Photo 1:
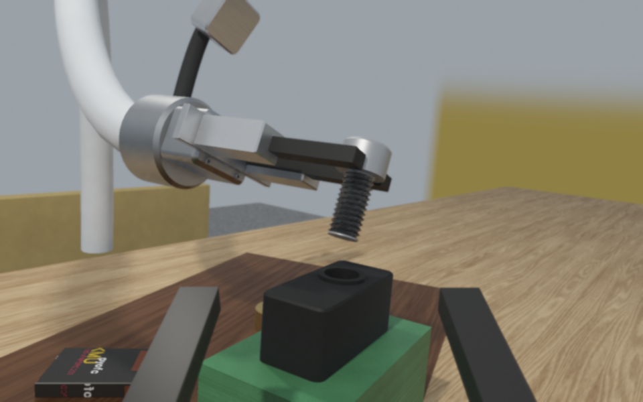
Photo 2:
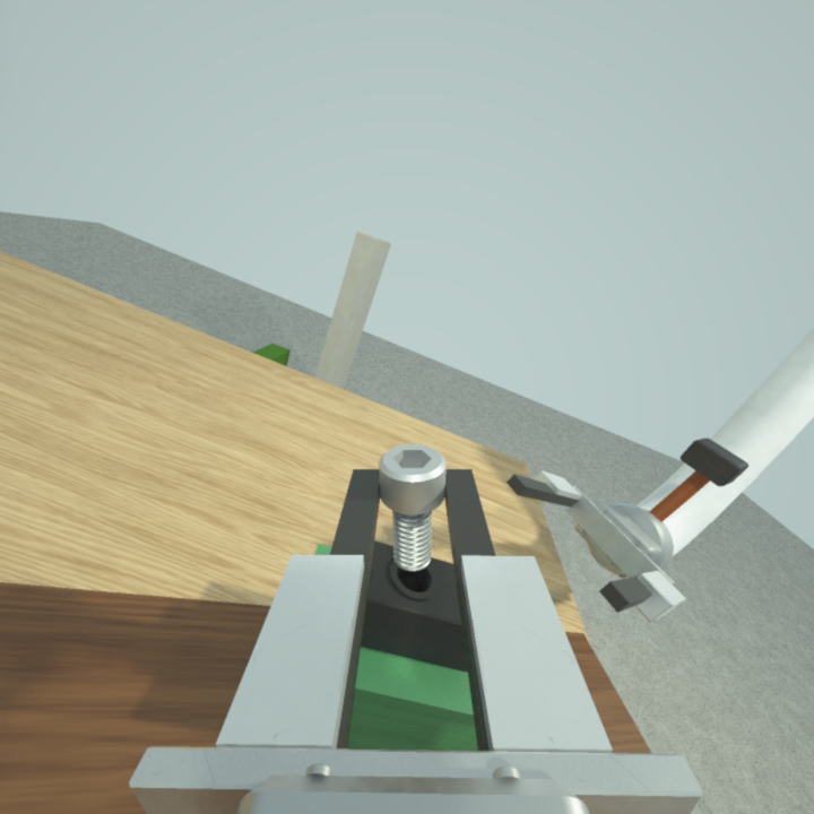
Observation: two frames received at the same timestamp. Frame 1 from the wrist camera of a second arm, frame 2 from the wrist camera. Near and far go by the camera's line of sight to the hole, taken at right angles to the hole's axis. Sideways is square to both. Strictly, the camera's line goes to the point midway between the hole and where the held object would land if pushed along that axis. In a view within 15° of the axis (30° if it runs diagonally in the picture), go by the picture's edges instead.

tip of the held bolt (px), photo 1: [342, 237]
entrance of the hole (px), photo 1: [342, 273]
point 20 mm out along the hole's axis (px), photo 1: [344, 240]
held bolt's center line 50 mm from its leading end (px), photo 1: [364, 159]
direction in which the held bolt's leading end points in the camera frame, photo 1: [-0.27, 0.95, -0.15]
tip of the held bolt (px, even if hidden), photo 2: [412, 556]
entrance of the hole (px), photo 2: [414, 575]
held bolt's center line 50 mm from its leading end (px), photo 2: [412, 476]
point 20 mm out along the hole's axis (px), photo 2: [427, 550]
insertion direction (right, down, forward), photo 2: [-0.36, 0.85, 0.39]
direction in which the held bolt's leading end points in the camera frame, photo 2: [0.01, 0.92, 0.39]
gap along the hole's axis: 18.8 mm
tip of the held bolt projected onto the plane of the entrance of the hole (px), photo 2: [399, 580]
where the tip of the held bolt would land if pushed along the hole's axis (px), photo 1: [339, 268]
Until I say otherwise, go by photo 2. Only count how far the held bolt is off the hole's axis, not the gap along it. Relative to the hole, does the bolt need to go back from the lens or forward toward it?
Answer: Back from the lens, 8.9 mm.
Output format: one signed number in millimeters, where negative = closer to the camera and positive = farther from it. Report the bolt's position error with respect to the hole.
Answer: -8.9
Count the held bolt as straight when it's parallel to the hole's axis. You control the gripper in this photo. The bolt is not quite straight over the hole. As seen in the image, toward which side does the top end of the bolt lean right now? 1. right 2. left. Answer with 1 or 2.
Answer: 2
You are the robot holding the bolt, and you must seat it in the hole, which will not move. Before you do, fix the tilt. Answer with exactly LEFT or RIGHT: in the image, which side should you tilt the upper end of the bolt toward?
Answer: RIGHT
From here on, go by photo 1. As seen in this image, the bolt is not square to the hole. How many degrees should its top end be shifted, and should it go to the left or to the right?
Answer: 11 degrees, to the left
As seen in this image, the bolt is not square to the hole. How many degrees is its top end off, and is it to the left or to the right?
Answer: 11 degrees, to the right
